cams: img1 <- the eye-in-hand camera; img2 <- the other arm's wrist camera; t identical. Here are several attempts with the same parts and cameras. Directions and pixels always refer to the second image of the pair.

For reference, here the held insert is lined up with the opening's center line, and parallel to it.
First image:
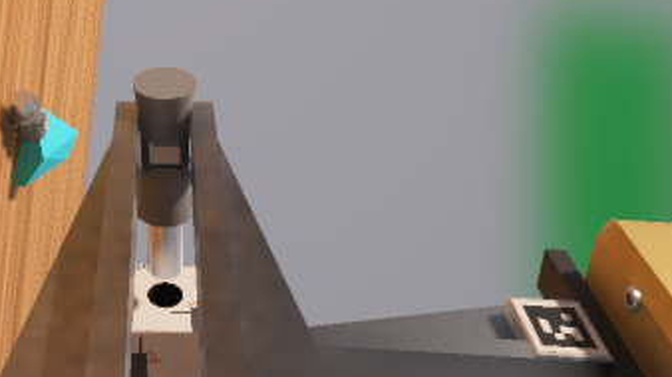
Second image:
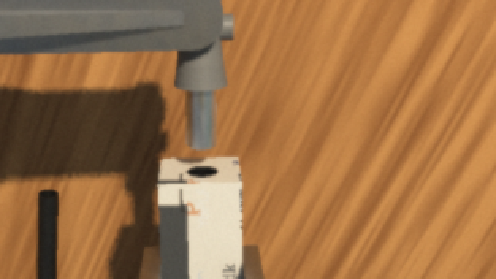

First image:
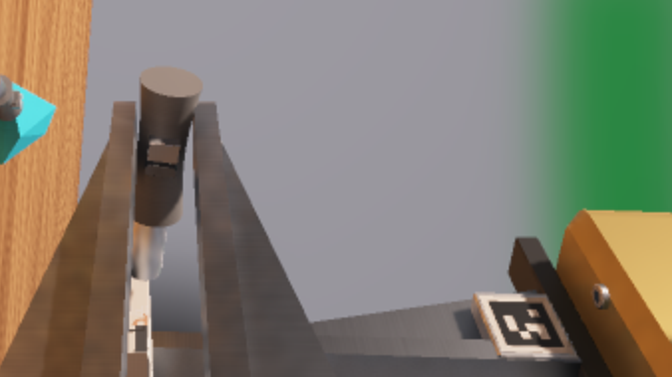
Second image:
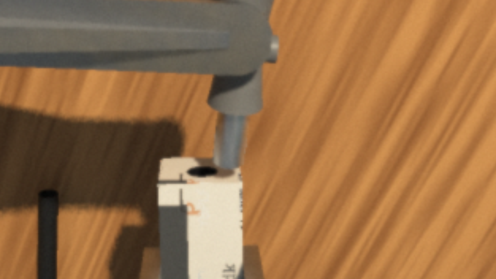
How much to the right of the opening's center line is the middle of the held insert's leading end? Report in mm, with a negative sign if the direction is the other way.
5.8

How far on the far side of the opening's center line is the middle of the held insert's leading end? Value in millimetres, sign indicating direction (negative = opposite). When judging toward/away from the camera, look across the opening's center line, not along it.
-6.2

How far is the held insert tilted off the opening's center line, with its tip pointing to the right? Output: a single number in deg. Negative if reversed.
-6

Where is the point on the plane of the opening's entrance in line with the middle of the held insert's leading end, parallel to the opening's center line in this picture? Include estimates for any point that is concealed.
(228, 181)

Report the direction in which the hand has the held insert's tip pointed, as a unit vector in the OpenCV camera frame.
[-0.08, 0.91, 0.41]

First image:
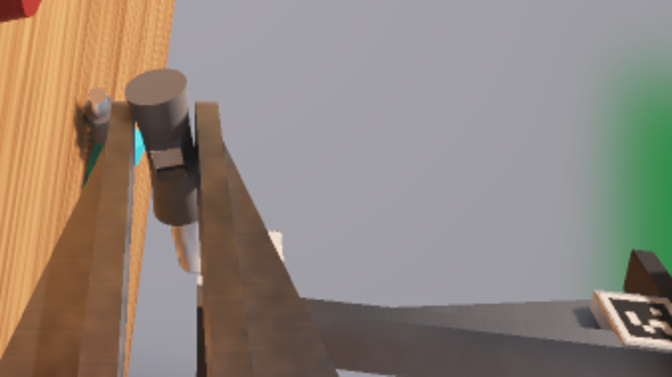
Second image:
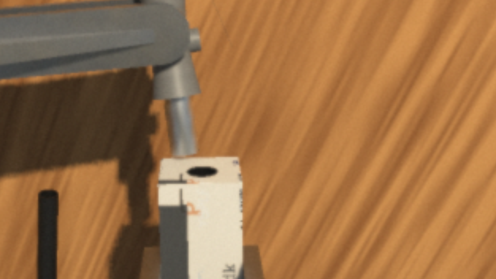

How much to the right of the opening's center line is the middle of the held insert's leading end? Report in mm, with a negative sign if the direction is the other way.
-3.9

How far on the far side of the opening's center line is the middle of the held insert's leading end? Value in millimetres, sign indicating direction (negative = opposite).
9.9

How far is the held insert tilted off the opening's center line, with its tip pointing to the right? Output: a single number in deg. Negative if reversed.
7

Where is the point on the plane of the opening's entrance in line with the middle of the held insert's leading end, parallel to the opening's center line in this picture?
(185, 157)

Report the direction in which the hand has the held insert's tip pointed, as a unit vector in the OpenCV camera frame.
[0.14, 0.99, 0.07]

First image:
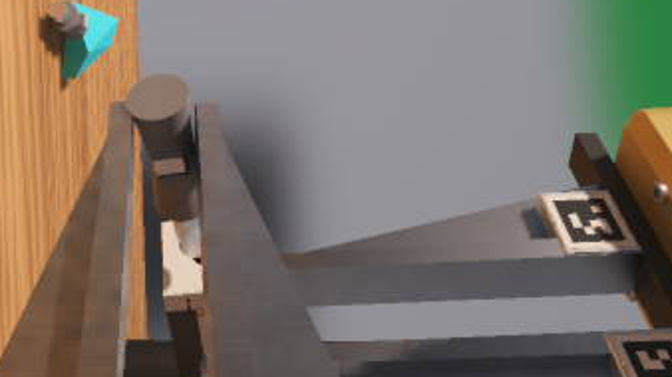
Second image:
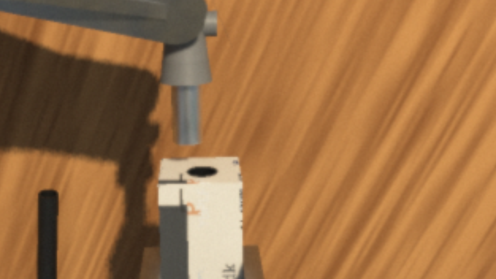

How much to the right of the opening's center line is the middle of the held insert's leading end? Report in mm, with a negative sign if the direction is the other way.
-3.1

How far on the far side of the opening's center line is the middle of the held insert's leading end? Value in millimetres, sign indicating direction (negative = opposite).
1.9

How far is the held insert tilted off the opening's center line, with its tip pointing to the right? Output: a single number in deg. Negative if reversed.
0

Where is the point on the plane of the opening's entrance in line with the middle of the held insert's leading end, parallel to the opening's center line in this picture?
(188, 168)

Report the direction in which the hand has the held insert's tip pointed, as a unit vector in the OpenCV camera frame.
[0.03, 0.98, 0.20]

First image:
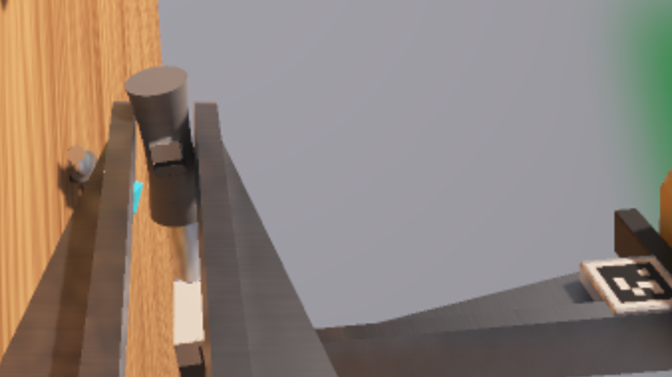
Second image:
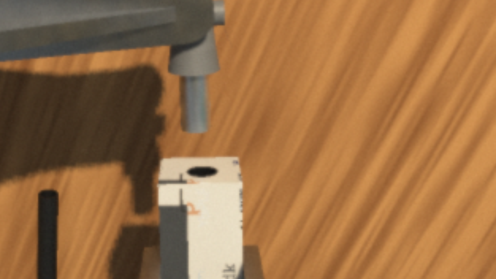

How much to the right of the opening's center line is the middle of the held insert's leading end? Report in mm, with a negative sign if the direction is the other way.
-1.2

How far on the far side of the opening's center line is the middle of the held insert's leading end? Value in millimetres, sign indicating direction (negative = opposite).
4.2

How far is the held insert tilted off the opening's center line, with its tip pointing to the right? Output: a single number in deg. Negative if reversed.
1

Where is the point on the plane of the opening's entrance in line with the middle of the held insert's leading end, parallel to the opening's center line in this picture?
(196, 165)

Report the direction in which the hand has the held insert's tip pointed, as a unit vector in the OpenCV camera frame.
[0.04, 0.96, 0.27]

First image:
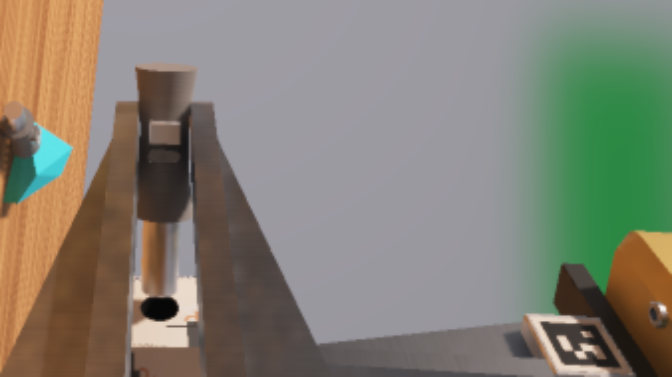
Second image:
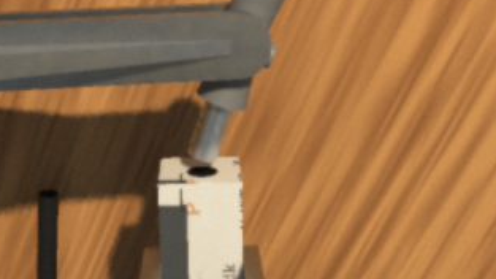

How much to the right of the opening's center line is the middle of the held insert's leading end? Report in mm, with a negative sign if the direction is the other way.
0.0

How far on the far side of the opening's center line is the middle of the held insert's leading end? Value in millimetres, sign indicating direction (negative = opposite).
0.1

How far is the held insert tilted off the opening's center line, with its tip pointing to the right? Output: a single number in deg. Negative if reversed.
-19

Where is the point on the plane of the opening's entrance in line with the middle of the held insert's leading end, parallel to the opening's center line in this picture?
(202, 171)

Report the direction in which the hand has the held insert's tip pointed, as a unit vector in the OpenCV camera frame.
[-0.31, 0.91, 0.28]
